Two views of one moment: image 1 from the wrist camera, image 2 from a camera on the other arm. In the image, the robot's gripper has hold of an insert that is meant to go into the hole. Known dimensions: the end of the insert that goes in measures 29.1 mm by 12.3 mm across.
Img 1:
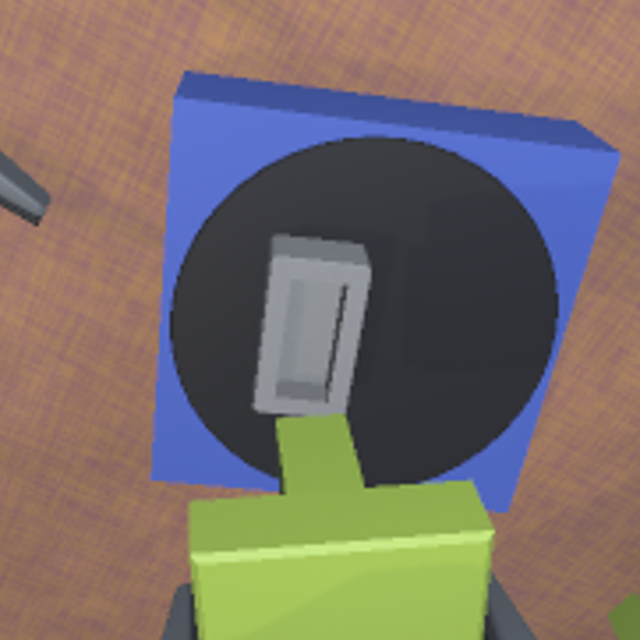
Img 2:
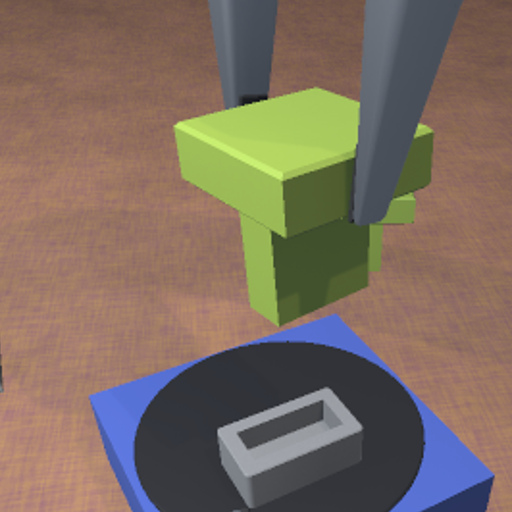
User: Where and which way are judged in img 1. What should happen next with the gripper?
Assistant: Tilt the insert's back end 3.2° to the left, pivoting on its tip. Turn it 9.4° clockwise, as seen from its back end. Shift the insert 2.5 mm to the right and 6.8 mm nearer to the camera. Then push it straight in.

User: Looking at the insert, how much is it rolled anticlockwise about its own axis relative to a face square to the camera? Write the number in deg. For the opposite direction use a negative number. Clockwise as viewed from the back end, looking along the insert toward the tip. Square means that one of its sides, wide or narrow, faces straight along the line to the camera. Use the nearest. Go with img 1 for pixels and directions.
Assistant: -7.4

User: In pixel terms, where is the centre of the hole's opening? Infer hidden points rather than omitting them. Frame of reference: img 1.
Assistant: (310, 343)

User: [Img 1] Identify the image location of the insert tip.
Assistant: (311, 483)

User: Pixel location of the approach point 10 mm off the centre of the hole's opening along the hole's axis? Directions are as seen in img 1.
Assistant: (312, 363)

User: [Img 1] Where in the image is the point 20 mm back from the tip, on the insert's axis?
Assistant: (324, 552)

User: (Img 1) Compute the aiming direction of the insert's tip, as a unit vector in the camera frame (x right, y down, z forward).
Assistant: [-0.08, -0.52, 0.85]

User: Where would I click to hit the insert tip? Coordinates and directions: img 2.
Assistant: (310, 296)

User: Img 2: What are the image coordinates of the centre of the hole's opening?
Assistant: (290, 428)

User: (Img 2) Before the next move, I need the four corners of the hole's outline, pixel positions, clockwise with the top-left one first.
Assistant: (236, 432), (323, 399), (343, 424), (254, 460)

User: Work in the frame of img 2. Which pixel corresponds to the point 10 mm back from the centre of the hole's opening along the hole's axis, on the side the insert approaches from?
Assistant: (289, 403)

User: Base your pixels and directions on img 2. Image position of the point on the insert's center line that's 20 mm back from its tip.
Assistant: (307, 224)

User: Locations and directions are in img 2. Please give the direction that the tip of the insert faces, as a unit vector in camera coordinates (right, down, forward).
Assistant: [0.01, 0.78, 0.63]

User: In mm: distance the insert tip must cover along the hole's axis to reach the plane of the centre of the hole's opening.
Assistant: 45.4 mm

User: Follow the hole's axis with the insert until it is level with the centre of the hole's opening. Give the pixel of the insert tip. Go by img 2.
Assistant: (312, 421)

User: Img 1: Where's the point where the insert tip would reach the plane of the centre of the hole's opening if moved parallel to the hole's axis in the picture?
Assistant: (302, 370)

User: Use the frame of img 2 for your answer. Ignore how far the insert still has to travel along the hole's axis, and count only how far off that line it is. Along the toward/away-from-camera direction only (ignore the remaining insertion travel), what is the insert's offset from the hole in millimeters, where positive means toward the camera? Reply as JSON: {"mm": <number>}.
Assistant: {"mm": -2.5}

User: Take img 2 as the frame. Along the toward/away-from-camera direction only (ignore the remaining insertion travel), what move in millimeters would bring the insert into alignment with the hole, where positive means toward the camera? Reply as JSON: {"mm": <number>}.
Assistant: {"mm": 2.5}
